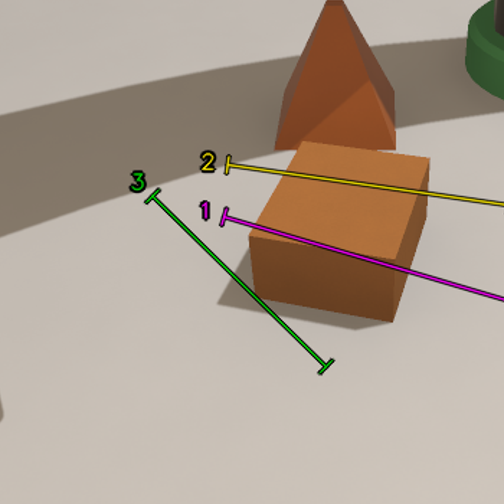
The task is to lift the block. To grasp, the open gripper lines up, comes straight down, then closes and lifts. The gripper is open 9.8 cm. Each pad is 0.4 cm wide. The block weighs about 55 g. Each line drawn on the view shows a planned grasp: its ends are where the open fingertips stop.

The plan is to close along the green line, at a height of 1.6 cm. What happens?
The fingers miss it, and close on air.
